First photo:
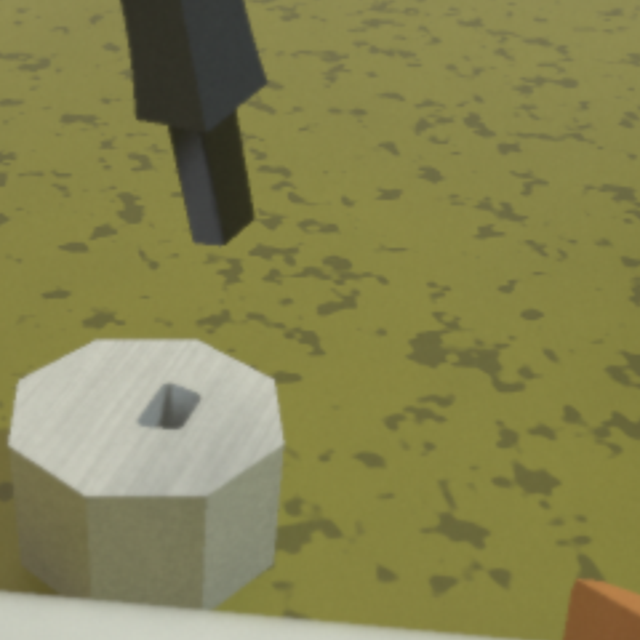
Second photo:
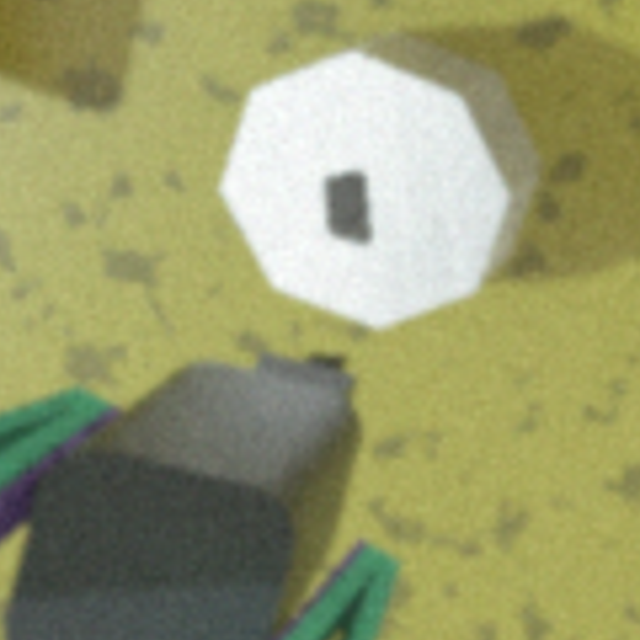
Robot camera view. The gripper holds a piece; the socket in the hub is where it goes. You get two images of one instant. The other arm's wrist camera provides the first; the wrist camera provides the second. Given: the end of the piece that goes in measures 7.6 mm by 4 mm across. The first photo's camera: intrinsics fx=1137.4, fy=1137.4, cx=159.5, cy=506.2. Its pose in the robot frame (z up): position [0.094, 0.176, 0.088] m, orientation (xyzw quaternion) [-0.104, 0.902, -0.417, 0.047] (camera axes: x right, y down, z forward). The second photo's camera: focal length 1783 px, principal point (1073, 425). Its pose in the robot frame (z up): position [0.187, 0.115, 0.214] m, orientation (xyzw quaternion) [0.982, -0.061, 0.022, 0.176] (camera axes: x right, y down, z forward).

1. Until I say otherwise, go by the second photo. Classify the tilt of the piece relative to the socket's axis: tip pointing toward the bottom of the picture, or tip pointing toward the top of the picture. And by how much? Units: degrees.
7° down
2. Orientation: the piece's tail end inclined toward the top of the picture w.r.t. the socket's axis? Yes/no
yes
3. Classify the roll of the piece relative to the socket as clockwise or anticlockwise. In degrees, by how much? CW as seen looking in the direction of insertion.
18° clockwise
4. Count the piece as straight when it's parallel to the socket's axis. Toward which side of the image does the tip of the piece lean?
Left
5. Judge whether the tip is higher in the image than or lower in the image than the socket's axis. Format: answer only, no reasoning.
lower
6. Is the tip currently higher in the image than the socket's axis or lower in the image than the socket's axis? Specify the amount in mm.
16 mm lower
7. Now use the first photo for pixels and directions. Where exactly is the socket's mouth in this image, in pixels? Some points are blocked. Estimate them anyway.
(171, 407)
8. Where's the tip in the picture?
(226, 229)
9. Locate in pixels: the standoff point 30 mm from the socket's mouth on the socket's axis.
(173, 134)
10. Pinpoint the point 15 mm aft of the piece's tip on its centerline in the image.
(201, 99)
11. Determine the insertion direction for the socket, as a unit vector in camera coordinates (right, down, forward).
[0.00, 0.76, 0.65]
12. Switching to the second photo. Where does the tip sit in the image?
(320, 384)
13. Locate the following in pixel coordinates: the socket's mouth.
(347, 207)
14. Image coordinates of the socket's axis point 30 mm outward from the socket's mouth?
(245, 280)
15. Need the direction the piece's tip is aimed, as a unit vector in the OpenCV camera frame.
[-0.24, -0.21, 0.95]
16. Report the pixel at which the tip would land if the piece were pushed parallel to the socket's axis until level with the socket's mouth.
(360, 346)
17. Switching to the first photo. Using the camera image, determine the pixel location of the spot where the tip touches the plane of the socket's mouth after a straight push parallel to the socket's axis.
(222, 334)
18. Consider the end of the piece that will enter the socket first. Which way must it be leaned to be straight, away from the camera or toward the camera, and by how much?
Toward the camera, 4°
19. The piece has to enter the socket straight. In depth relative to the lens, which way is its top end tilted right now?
Toward the lens
